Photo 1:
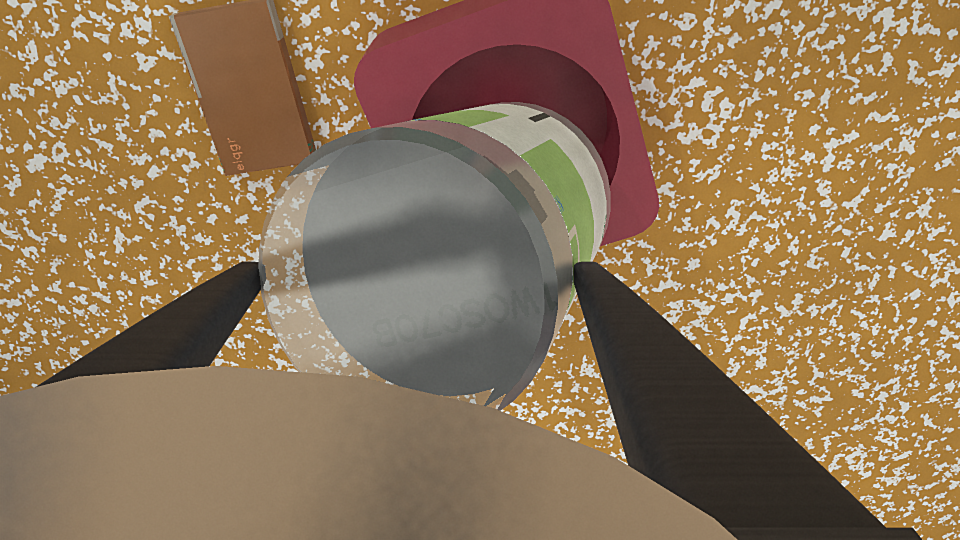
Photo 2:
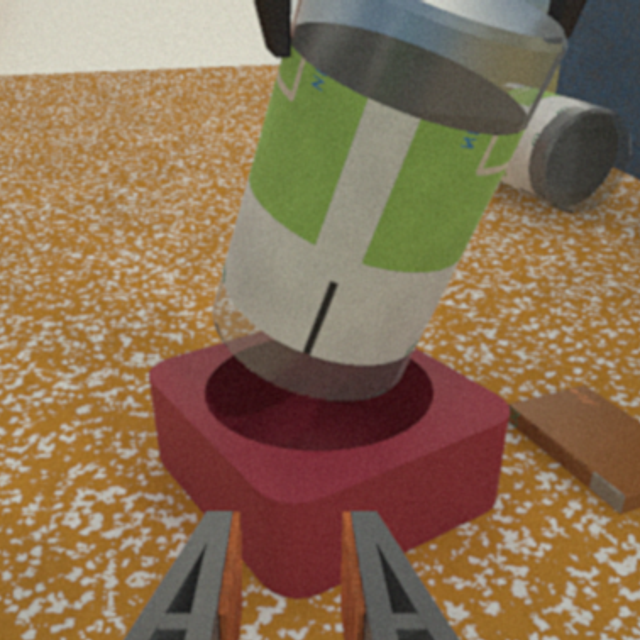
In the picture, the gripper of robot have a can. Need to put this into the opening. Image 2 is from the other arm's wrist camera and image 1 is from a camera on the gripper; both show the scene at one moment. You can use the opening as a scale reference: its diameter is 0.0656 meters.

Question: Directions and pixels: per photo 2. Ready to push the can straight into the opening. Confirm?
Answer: Not yet. Tilt the can's rear end 18.1° to the left and 9.1° further from the camera, pivoting on its leading end. Move the can 2.8 mm to the right and 11.1 mm nearer to the camera. Then guide it straight in.
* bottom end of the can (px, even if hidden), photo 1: [514, 200]
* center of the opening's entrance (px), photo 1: [513, 152]
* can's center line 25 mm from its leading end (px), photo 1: [494, 215]
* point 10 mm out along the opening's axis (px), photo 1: [515, 164]
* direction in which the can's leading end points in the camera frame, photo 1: [0.27, -0.26, 0.93]
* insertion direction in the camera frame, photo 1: [0.00, -0.49, 0.87]
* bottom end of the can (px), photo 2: [308, 336]
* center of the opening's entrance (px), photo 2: [318, 385]
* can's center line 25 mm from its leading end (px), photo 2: [336, 265]
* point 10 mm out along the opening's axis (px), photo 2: [318, 355]
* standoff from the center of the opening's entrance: 10.2 mm
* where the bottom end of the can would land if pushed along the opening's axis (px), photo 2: [308, 367]
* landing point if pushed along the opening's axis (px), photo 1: [513, 187]
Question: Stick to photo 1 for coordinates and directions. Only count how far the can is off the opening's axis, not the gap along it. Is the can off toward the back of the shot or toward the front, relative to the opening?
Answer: Toward the back
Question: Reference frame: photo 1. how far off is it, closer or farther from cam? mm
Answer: farther, 11.3 mm
